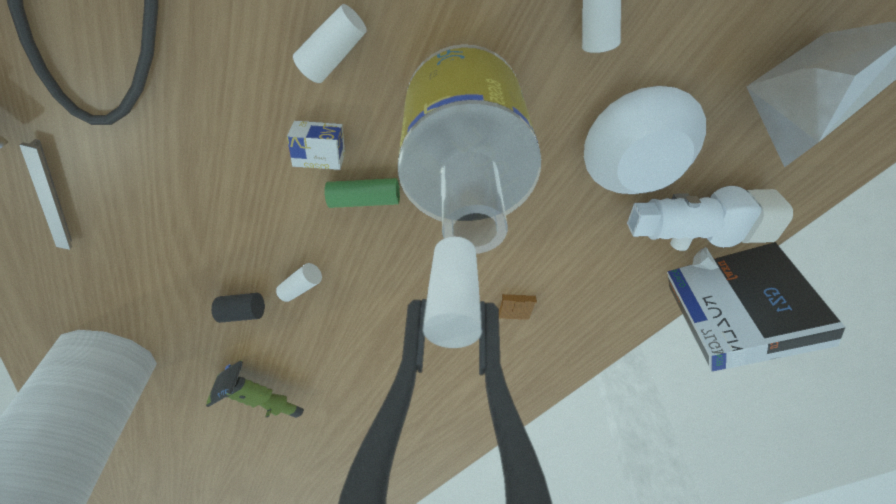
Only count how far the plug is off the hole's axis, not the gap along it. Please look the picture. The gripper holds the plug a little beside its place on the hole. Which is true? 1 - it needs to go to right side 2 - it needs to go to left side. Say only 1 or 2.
1

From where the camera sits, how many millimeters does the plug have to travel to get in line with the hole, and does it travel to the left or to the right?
7 mm, to the right

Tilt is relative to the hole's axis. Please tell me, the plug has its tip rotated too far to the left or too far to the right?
Too far to the right.

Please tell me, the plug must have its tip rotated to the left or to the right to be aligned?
To the left.

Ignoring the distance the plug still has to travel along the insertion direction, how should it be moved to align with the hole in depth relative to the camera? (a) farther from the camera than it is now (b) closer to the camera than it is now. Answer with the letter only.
a

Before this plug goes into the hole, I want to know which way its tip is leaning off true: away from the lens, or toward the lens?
Away from the lens

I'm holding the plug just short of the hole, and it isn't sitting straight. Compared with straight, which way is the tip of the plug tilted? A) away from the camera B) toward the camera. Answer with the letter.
A

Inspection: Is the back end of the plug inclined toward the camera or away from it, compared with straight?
The back end is inclined 2° toward the camera.
